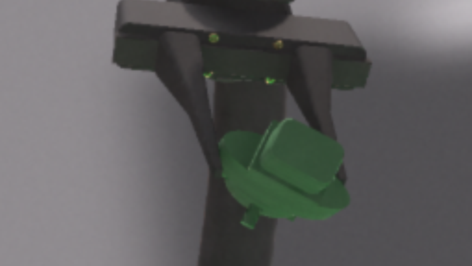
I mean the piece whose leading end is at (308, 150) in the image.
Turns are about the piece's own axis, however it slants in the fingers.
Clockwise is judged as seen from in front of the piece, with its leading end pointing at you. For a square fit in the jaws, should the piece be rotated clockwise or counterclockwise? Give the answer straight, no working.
counterclockwise
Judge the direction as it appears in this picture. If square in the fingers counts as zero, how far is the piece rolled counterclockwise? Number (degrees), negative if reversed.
-24
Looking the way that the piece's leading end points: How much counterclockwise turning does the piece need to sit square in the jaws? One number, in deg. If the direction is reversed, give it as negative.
-24
